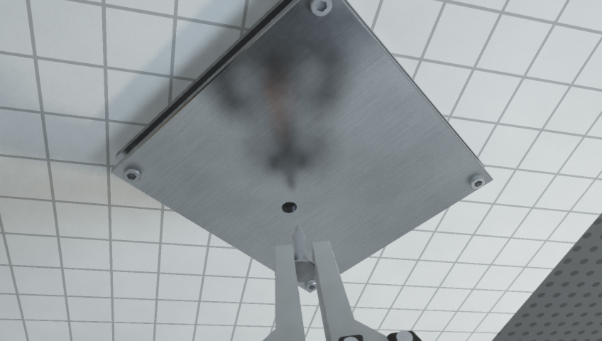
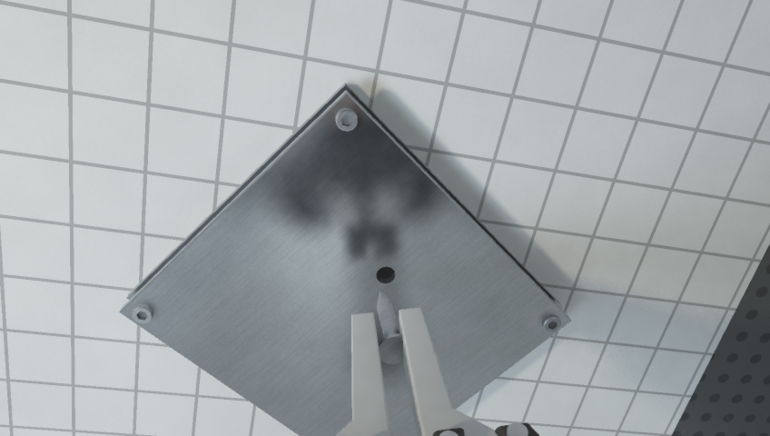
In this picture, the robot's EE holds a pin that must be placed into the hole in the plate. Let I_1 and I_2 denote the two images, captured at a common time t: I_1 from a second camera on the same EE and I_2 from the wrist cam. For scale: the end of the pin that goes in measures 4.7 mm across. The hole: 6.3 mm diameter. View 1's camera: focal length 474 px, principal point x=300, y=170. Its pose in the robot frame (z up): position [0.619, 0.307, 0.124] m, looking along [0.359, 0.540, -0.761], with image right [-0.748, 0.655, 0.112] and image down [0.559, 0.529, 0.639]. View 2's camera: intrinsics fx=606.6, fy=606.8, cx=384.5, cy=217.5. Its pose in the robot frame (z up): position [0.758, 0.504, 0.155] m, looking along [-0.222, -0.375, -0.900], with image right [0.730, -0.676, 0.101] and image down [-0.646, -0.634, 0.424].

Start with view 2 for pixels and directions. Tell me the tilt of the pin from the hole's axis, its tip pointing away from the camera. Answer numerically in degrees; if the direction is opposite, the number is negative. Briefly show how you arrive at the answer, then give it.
If it were straight, the pin would be seen about 33° from end-on
It's seen about 40° from end-on
Its rear end leans 40 - 33 = 7° away from the camera, so its tip points towards the camera
Answer: -7

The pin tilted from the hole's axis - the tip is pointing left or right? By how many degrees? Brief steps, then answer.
Tip at x=380, y=291
20 mm back along its center line: x=391, y=335
If it were straight, that would be at x=387, y=329
The difference has a component of 3.5 px right
At about 3.53 px/mm, that's 3.5 / 3.53 = 1.0 mm
Its rear end leans asin(1.0 / 20) = 3° that way, so its tip points left
Answer: Left, 3°

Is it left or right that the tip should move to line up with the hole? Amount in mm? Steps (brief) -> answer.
Tip at x=380, y=291, hole at x=385, y=275
Gap along the axis ≈ 9.7 mm
Pushed straight in, it lands at x=377, y=275
Its miss has a component of 8.0 px left
Scale that way ≈ 3.06 px/mm
Offset = 8.0 / 3.06 = 2.6 mm
Answer: Right, 2.6 mm
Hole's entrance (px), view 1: x=289, y=207
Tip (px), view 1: x=298, y=224
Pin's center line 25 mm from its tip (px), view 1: x=301, y=269
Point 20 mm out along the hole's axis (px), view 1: x=294, y=244
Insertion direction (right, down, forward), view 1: [-0.11, -0.64, 0.76]
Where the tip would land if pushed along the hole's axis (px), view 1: x=295, y=206
